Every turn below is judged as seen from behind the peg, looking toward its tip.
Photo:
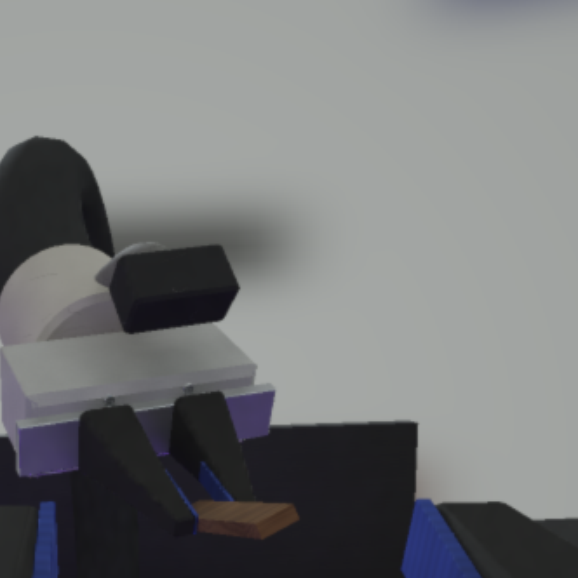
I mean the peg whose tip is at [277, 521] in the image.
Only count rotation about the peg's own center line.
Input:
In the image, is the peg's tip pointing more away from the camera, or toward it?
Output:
toward
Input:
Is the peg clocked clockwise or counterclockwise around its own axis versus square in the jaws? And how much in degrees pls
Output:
clockwise, 15°
